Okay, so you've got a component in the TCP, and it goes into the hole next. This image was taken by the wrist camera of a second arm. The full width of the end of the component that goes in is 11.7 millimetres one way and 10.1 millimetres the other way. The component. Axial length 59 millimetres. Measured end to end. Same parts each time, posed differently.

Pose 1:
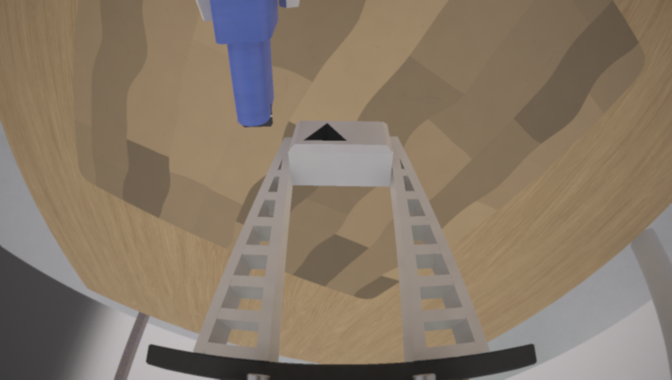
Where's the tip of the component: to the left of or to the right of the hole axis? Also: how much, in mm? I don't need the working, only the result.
Left, 23.6 mm

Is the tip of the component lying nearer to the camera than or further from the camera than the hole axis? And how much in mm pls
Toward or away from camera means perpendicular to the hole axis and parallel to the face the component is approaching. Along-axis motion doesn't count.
Further, 9.9 mm

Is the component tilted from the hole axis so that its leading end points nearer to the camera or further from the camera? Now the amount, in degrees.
Further, 6°

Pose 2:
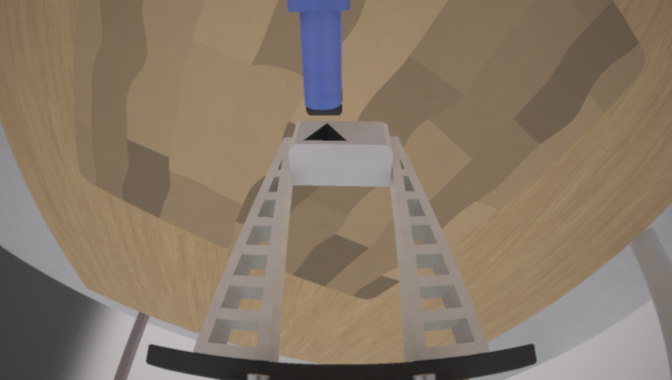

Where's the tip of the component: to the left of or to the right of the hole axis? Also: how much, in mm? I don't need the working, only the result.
0.0 mm

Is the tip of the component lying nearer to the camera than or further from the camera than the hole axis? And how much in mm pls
Nearer, 0.1 mm

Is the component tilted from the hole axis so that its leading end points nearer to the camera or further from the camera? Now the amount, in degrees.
0°

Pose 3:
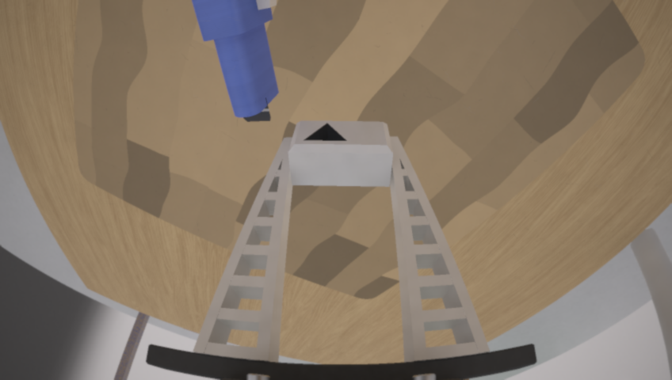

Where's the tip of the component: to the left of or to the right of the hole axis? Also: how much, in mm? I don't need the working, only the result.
Left, 22.8 mm

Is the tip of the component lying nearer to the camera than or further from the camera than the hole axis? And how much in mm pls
Further, 15.6 mm

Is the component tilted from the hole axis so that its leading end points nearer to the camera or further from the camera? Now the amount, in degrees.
Nearer, 2°

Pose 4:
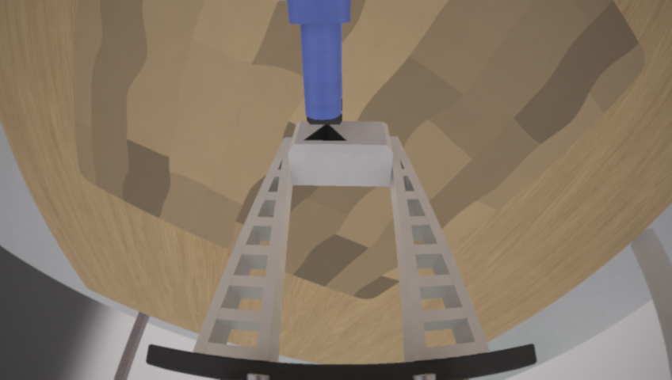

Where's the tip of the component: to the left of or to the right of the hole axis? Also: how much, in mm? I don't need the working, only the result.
0.0 mm

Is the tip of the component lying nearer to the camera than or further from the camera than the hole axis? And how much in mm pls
0.0 mm

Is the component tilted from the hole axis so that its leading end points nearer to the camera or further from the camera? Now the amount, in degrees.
0°

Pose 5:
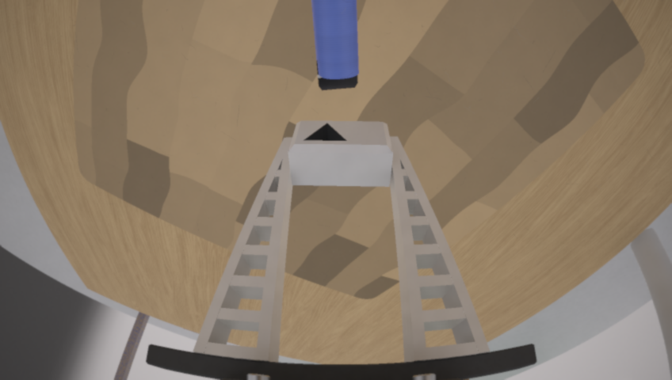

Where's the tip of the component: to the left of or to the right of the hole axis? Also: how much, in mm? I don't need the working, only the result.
Right, 4.1 mm

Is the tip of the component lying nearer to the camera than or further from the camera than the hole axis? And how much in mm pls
Nearer, 4.2 mm

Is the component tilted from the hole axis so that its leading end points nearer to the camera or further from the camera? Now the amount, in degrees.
0°

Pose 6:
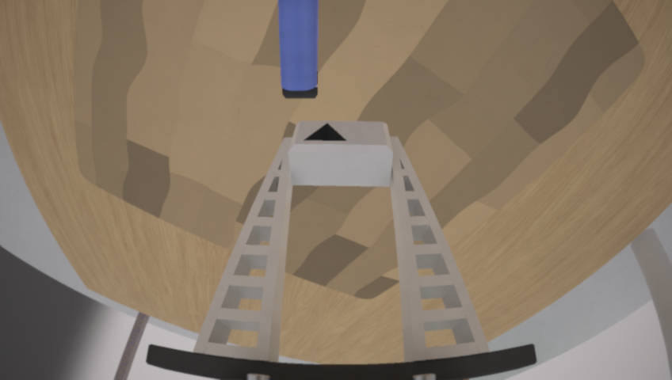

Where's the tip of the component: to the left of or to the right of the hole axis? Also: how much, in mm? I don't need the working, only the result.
Left, 7.9 mm

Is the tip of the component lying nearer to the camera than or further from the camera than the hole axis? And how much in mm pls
Further, 5.2 mm

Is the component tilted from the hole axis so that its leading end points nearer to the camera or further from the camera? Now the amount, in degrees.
0°

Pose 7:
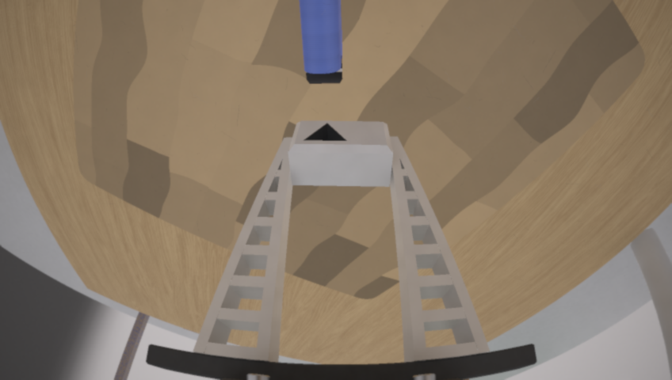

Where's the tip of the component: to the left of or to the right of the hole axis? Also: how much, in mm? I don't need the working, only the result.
Right, 0.4 mm

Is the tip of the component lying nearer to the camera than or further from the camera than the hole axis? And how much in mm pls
Further, 5.0 mm

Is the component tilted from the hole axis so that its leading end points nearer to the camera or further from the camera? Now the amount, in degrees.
Nearer, 1°

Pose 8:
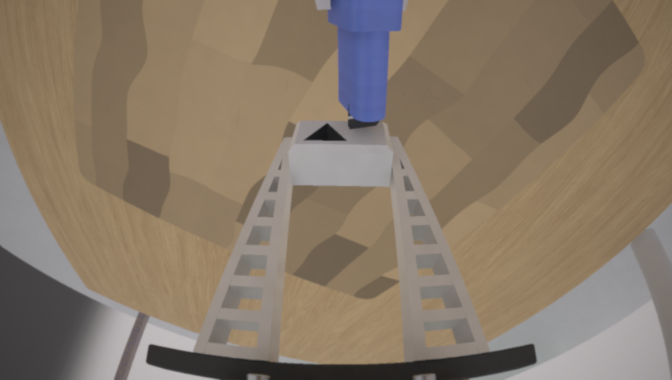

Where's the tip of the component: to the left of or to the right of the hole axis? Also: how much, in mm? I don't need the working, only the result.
Right, 12.2 mm

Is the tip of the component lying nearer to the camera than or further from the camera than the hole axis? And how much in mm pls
Further, 4.7 mm

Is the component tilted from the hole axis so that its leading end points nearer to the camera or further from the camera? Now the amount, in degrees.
Nearer, 2°
